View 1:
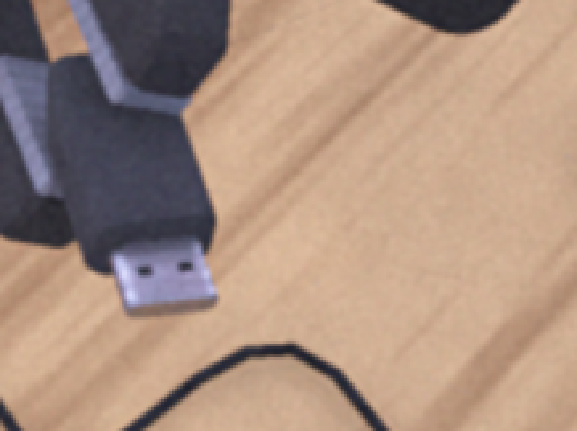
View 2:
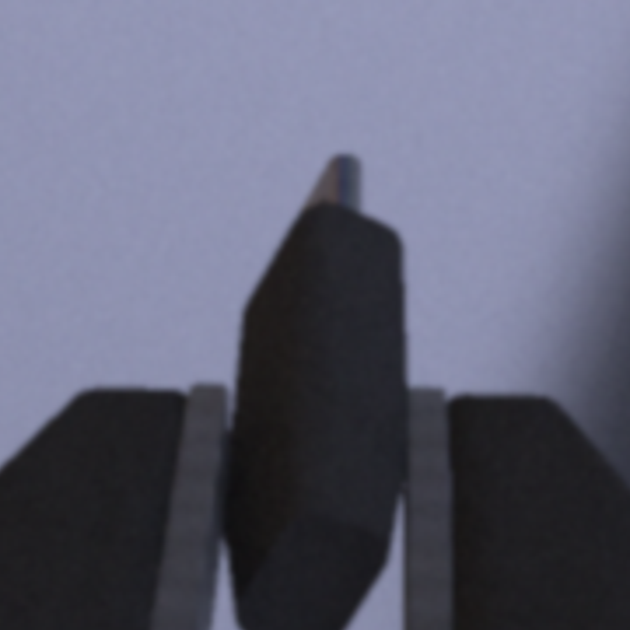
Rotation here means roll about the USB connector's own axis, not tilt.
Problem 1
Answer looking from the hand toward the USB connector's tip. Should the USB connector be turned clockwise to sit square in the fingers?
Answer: No

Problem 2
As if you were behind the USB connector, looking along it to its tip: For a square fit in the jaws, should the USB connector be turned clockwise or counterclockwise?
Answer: Counterclockwise

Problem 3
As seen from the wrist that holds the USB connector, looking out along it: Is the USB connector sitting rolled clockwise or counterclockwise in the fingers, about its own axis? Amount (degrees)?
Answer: 25.6° clockwise

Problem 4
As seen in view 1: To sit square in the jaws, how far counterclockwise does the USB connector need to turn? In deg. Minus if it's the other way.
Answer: -25.6
